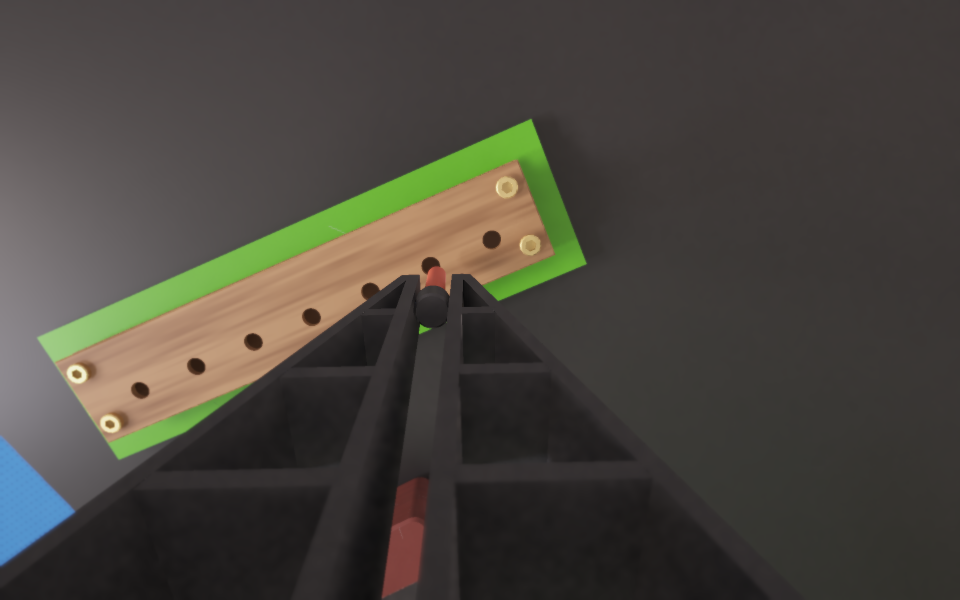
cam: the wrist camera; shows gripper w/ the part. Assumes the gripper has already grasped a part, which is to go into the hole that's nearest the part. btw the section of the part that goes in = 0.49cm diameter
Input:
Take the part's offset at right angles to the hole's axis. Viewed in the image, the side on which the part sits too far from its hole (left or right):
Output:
Right
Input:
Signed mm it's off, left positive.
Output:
-2.0 mm
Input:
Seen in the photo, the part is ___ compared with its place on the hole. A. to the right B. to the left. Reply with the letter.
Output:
A
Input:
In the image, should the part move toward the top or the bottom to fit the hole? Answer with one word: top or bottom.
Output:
top
